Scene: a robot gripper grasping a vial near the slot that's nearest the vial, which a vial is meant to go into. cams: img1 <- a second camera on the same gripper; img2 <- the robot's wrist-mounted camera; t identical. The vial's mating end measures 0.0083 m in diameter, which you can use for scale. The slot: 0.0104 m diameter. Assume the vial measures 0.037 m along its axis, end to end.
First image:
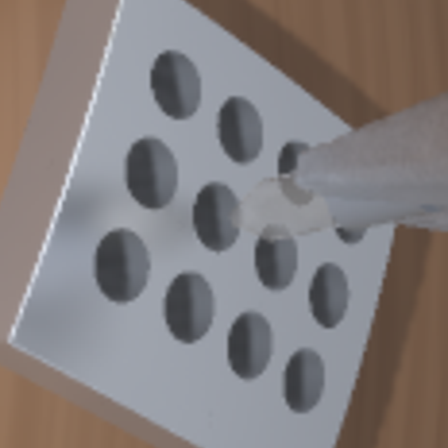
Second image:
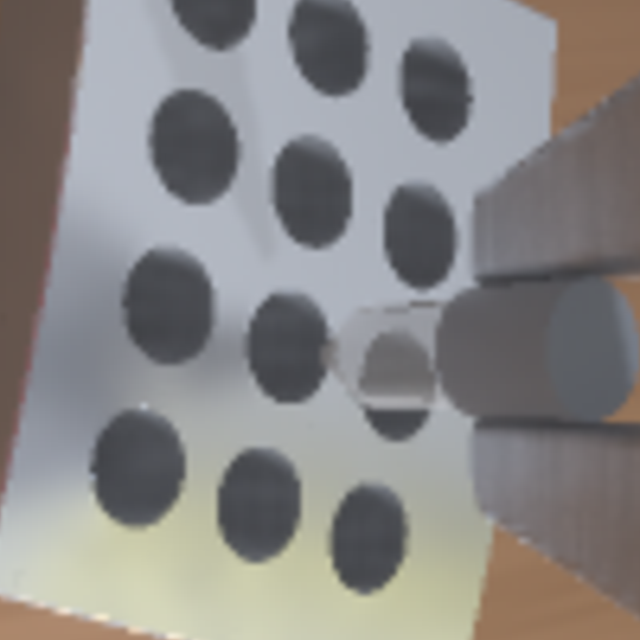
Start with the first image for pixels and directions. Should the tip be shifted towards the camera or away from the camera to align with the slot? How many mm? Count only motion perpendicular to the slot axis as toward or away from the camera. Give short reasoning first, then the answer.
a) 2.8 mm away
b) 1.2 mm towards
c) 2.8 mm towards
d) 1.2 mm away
The first image: tip at (234, 218), slot at (217, 216)
The second image: tip at (329, 356), slot at (289, 346)
Let g be the gap along the axis, d the offset away from the first image's camera, and s the offset downward in the first image
s ≈ 0.6 mm
In the first image it looks 2.6 mm out along the axis: 0.67 g + 0.74 d = 2.6
In the second image it looks 1.0 mm across the axis (down is positive): -0.97 d - 0.24 s = 1.0
Solving: g = 5.2 mm, d = -1.2 mm
Answer: d
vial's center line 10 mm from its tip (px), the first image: (280, 207)
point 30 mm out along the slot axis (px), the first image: (360, 200)
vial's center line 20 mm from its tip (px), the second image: (458, 352)
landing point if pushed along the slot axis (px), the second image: (296, 357)
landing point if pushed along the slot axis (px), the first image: (212, 221)
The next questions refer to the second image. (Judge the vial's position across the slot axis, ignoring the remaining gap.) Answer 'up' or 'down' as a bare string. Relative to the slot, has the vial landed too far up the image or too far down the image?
down
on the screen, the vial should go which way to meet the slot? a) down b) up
b
